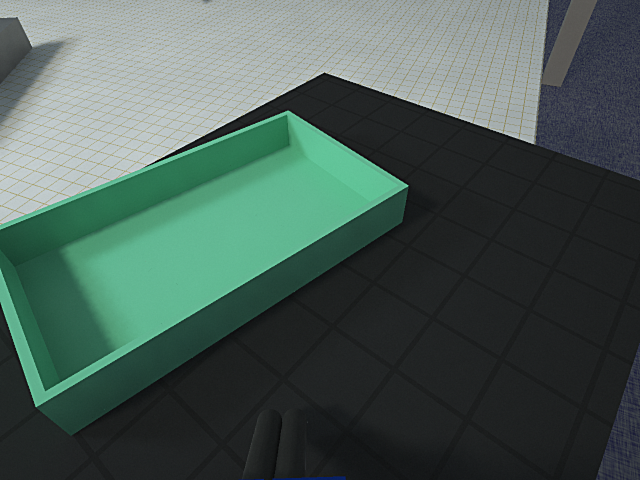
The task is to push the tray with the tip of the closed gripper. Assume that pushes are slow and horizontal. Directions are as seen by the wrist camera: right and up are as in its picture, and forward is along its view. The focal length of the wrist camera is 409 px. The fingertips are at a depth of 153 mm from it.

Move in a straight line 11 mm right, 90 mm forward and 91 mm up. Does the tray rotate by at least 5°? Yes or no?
Yes
